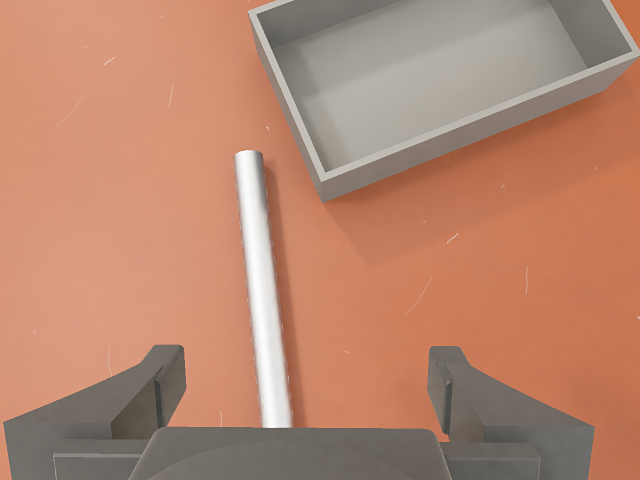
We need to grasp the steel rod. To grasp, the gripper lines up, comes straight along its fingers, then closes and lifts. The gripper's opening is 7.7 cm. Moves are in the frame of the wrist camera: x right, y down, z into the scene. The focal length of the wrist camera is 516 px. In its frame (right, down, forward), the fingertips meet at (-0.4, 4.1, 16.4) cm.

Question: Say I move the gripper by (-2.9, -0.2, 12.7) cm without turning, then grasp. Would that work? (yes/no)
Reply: no

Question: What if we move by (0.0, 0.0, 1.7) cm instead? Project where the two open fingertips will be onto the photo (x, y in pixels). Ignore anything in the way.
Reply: (198, 356) and (417, 357)

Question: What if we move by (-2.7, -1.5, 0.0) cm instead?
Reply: (101, 320) and (343, 321)
